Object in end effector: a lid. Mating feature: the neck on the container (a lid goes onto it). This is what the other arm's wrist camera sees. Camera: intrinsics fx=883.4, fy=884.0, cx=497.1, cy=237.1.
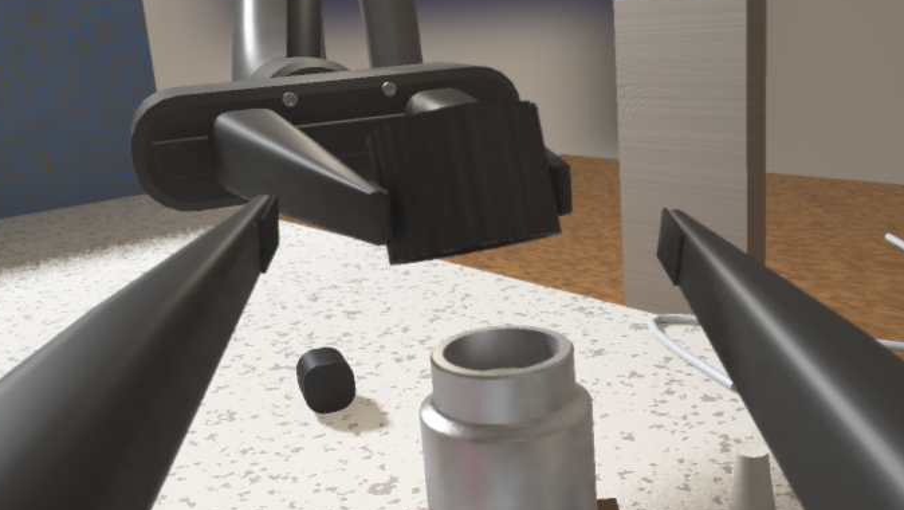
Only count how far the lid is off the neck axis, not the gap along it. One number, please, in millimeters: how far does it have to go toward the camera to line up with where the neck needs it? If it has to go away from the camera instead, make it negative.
-5.9 mm

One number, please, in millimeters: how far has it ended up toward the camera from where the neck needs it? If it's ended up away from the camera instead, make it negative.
+5.9 mm

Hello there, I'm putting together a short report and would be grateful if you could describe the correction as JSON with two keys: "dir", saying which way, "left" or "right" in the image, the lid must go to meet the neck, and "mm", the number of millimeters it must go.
{"dir": "right", "mm": 4.1}

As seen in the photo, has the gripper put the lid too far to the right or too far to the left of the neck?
It has put it too far to the left.

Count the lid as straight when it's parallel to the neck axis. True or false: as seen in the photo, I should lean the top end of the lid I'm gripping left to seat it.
False

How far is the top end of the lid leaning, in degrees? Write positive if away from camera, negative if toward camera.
+16.4°

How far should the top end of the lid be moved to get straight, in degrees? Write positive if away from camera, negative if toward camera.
-16.4°
